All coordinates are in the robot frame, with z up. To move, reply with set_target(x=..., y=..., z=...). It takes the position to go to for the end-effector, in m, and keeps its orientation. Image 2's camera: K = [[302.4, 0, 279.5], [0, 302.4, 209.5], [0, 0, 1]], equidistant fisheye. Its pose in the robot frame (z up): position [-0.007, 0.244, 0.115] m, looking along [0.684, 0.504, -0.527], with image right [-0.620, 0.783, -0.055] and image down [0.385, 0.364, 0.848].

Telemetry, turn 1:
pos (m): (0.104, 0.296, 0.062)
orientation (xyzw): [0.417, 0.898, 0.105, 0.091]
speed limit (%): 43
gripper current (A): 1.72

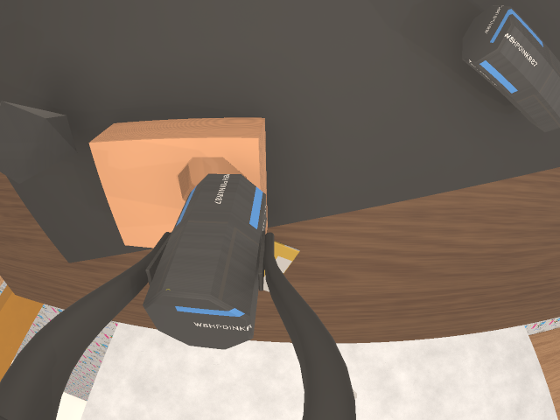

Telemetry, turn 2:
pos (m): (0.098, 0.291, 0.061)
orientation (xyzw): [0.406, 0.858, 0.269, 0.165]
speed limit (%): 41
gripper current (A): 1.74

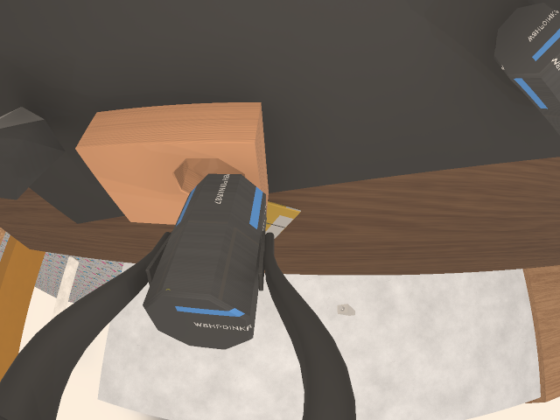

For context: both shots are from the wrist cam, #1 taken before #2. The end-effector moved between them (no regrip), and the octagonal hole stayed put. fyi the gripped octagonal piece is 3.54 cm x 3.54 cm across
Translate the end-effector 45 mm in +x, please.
set_target(x=0.143, y=0.291, z=0.061)
